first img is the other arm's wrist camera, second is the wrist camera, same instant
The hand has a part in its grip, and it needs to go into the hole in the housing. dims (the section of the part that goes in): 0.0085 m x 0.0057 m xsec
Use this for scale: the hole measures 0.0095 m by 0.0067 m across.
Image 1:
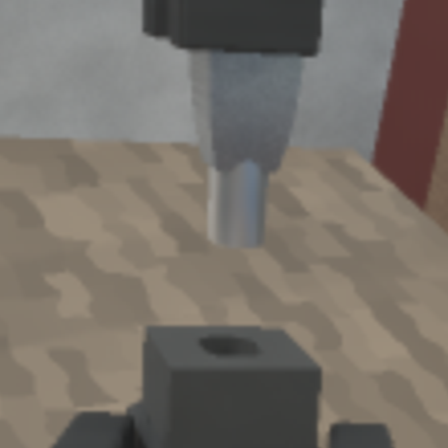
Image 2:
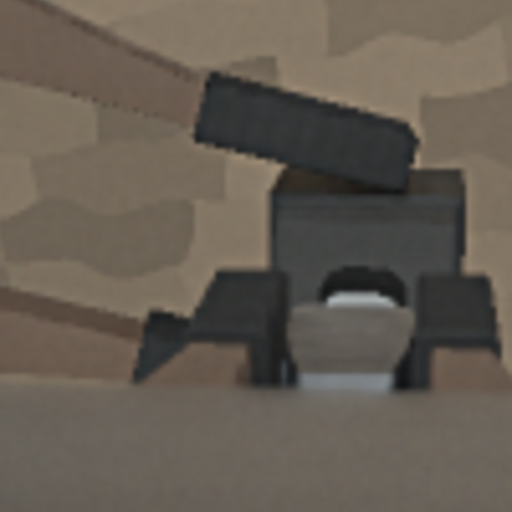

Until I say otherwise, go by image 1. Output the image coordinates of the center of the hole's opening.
(229, 346)
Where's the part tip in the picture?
(235, 241)
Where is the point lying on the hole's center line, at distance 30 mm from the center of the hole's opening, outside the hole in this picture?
(244, 75)
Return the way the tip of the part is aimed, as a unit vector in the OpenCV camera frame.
[-0.07, 0.95, 0.30]
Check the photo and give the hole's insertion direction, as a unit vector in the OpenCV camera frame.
[-0.07, 0.95, 0.30]
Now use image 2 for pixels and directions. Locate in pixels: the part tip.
(360, 321)
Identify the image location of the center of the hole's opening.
(363, 297)
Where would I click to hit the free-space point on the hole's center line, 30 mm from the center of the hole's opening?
(352, 362)
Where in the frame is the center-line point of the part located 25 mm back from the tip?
(349, 380)
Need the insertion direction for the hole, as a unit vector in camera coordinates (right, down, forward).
[0.00, -0.21, 0.98]
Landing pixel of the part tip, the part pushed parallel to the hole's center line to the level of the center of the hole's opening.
(363, 297)
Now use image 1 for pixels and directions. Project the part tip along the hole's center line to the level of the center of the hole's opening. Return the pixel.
(229, 346)
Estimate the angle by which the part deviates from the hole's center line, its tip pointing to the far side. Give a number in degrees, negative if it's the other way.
0
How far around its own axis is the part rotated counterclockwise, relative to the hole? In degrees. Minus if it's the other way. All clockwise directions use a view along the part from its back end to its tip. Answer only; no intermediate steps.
0
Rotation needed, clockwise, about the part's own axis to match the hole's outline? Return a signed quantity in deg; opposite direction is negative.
0
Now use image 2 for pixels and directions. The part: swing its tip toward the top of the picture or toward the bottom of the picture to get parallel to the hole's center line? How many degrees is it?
0°
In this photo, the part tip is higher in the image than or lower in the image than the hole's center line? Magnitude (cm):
0.00 cm
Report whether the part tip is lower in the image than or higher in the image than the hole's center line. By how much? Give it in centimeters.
0.00 cm
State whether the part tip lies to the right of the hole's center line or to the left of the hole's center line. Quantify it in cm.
right, 0.01 cm
